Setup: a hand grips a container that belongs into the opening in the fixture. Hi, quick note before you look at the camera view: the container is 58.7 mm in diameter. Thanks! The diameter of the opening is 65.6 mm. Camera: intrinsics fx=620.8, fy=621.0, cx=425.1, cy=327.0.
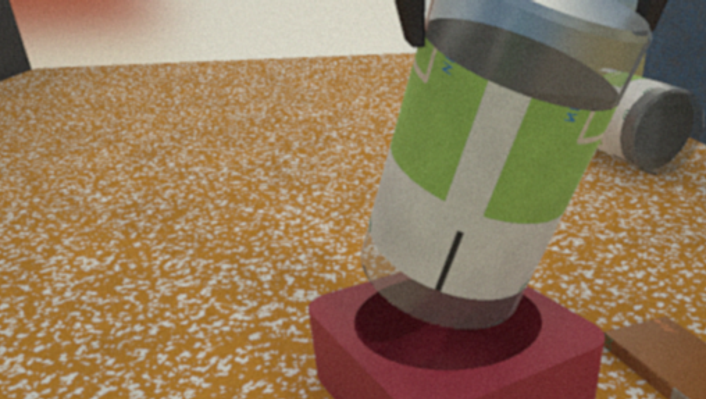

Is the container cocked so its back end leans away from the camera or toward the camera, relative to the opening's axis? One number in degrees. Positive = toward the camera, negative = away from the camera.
+9

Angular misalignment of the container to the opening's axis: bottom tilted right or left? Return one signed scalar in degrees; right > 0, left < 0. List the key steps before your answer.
Bottom at x=439, y=276
50 mm back along its center line: x=488, y=149
If it were straight, that would be at x=437, y=134
The difference has a component of 50.0 px right
At about 3.21 px/mm, that's 50.0 / 3.21 = 15.6 mm
Its back end leans asin(15.6 / 50) = 18° that way, so its bottom points left
=> -18

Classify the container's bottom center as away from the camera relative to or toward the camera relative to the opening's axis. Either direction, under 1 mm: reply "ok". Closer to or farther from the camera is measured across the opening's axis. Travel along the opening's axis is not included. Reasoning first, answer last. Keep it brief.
Bottom at x=439, y=276, opening at x=447, y=316
Gap along the axis ≈ 10.2 mm
Pushed straight in, it lands at x=439, y=301
Its miss has a component of 15.1 px away from the camera
Scale that way ≈ 1.37 px/mm
Offset = 15.1 / 1.37 = 11.0 mm
=> away
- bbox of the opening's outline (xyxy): [354, 275, 542, 370]
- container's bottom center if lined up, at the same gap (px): x=447, y=291
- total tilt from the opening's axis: 20°
